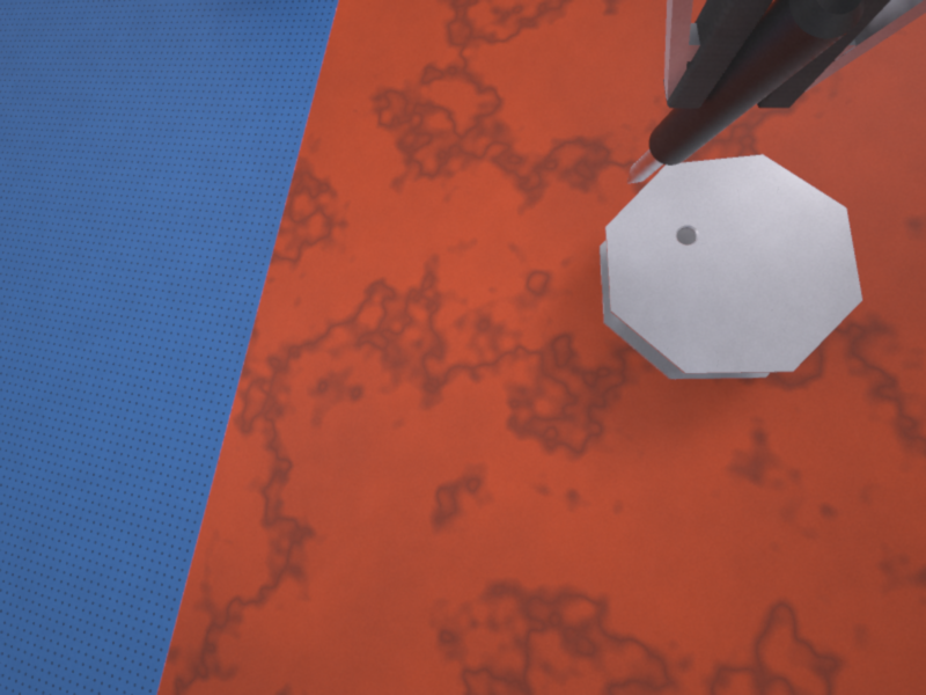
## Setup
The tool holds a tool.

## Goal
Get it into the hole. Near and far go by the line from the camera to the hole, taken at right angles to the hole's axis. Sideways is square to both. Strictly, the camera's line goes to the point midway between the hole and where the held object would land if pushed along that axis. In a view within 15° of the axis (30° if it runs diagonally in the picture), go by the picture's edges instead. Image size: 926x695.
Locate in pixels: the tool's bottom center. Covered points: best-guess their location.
[628, 182]

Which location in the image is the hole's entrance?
[687, 235]

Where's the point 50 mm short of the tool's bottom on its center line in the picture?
[724, 94]

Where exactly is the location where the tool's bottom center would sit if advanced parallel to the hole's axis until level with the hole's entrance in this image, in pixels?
[616, 217]

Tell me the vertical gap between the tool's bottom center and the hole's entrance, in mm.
24 mm

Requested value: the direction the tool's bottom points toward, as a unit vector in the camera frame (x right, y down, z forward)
[0.00, -0.02, 1.00]

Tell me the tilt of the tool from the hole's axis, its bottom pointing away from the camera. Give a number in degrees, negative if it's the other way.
+5

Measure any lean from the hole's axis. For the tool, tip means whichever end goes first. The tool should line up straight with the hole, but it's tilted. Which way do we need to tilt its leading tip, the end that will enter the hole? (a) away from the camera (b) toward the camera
b
